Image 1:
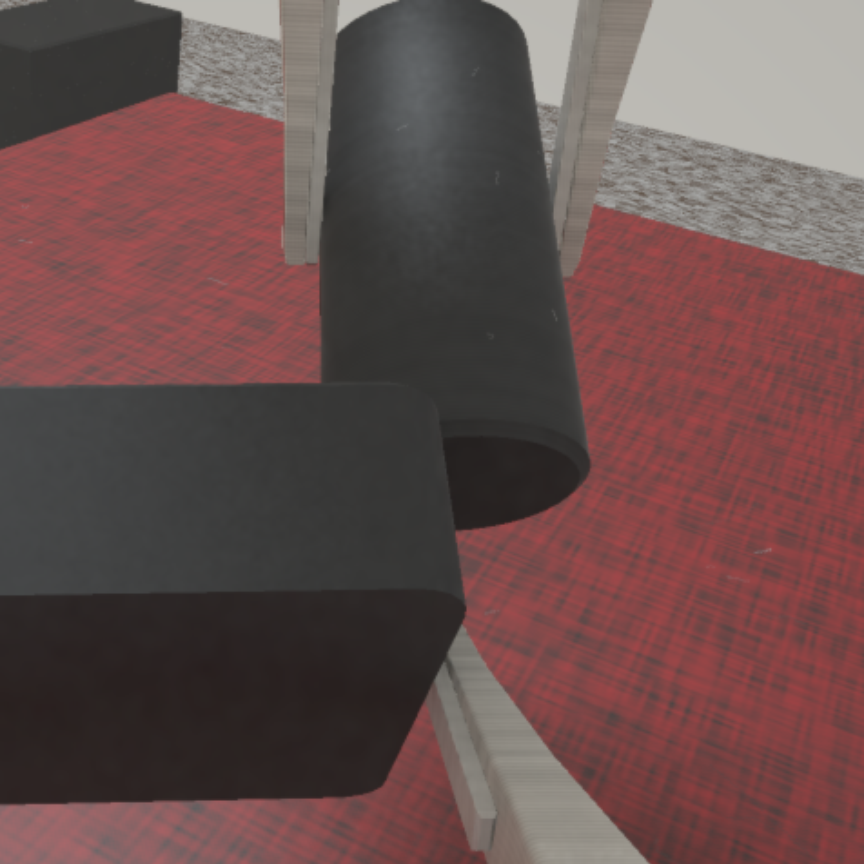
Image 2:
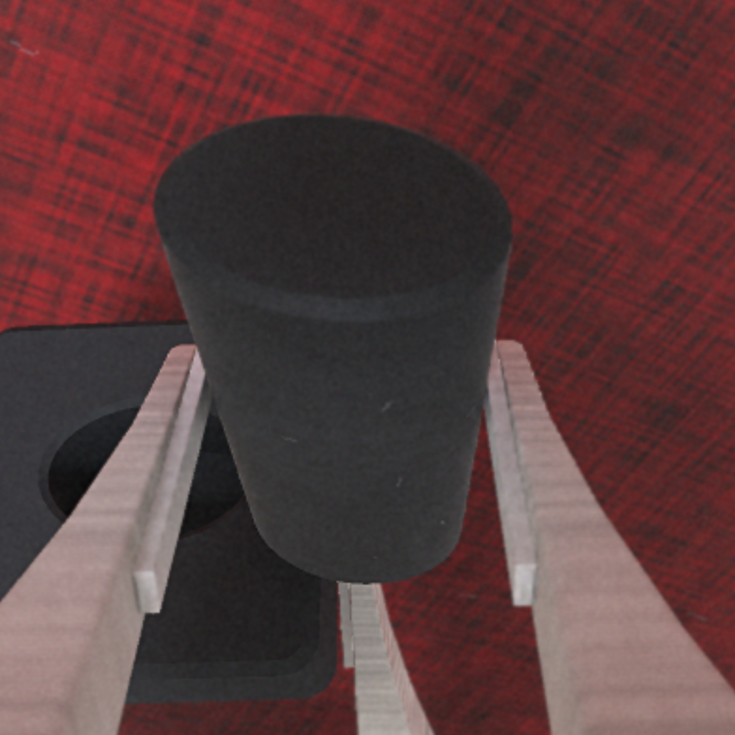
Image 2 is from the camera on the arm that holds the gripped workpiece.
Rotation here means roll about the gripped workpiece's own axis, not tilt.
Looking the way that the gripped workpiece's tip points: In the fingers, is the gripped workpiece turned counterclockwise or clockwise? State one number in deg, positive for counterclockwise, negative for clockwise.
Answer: -9
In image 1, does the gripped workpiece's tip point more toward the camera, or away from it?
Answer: Toward
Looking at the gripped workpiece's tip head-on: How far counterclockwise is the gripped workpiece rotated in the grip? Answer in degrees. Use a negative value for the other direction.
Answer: 9
